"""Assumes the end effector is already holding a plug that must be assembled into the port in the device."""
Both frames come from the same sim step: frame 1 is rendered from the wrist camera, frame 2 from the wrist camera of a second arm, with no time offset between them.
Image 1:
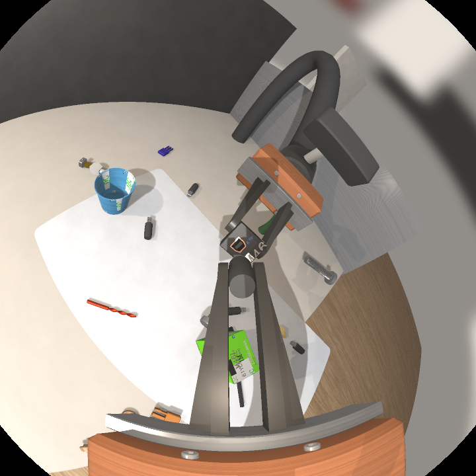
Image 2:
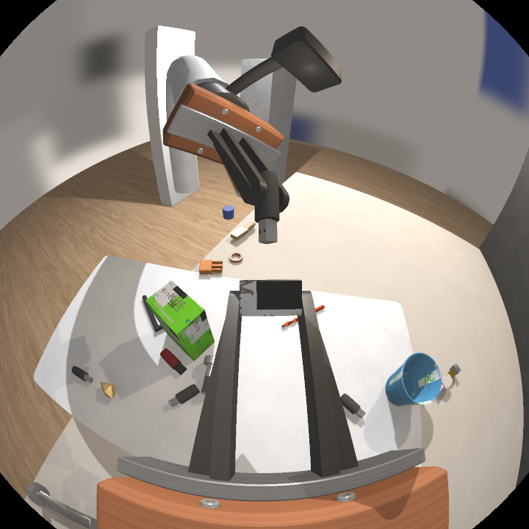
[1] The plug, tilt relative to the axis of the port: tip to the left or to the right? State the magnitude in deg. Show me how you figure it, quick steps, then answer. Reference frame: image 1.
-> Tip at (239, 260)
30 mm back along its center line: (241, 278)
If it were straight, that would be at (241, 278)
The difference has a component of 0.0 px to the right
At about 2.0 px/mm, that's 0.0 / 2.0 = 0.0 mm
Its rear end leans asin(0.0 / 30) = 0° that way
=> 0°
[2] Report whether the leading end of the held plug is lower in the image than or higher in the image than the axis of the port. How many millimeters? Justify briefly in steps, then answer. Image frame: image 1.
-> Tip at (239, 260), port at (238, 245)
Gap along the axis ≈ 19.8 mm
Pushed straight in, it lands at (238, 252)
Its miss has a component of 7.3 px toward the bottom of the picture
Scale that way ≈ 1.29 px/mm
Offset = 7.3 / 1.29 = 5.7 mm
=> 5.7 mm lower
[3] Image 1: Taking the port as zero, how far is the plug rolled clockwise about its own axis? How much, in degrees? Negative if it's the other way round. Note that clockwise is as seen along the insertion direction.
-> -43
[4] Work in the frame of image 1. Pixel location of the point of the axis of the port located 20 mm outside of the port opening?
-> (239, 252)
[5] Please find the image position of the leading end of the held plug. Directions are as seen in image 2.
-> (267, 242)
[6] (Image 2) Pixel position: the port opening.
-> (274, 279)
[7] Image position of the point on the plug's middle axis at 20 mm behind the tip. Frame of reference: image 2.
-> (266, 207)
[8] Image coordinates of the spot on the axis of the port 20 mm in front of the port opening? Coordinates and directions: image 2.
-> (274, 240)
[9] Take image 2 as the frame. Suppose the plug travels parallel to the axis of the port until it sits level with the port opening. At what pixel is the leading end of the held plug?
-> (267, 279)
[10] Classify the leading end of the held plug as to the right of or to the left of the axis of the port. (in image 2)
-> left
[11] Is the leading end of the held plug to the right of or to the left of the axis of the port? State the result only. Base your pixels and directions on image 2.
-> left
